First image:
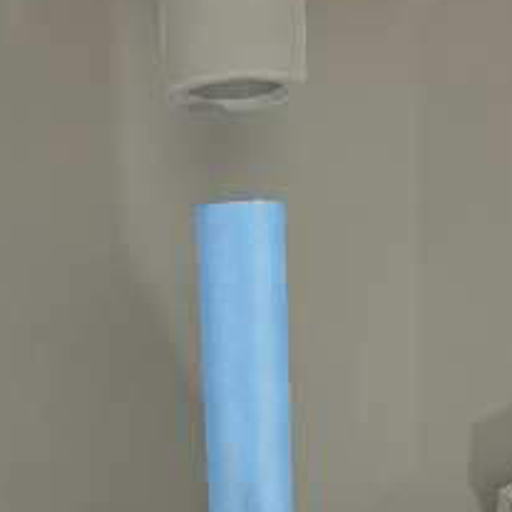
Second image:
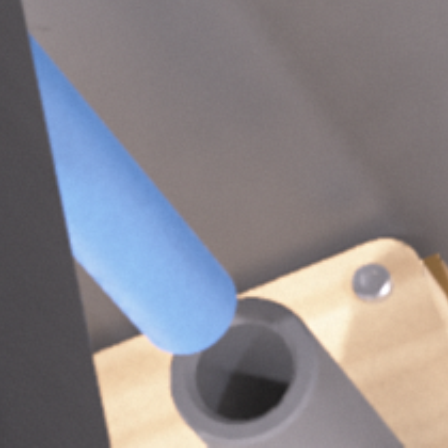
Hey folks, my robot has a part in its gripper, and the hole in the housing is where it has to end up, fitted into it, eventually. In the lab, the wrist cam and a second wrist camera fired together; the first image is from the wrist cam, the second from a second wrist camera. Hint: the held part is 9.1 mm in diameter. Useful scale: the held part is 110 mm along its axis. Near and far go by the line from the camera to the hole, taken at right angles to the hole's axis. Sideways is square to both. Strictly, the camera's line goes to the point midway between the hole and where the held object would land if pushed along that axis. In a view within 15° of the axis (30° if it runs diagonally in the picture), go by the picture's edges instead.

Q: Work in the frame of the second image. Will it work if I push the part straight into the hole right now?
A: Yes. It's lined up and straight, so guide it straight in.
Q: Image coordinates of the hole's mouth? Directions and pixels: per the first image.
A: [235, 95]
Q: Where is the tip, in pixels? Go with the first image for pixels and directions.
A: [239, 207]
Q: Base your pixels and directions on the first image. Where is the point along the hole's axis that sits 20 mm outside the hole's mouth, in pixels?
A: [242, 298]
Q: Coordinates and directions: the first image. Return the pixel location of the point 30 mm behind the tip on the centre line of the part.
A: [250, 494]
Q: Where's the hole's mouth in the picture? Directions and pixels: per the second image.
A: [240, 366]
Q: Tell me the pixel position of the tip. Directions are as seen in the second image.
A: [187, 305]
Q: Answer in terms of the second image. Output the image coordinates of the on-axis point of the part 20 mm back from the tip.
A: [80, 180]
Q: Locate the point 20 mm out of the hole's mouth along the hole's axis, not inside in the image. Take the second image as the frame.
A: [139, 249]
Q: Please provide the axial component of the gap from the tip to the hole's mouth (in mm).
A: 10.9 mm
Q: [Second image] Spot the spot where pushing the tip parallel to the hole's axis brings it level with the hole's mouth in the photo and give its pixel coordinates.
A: [240, 367]
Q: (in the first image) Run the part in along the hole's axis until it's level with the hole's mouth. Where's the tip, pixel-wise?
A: [235, 95]
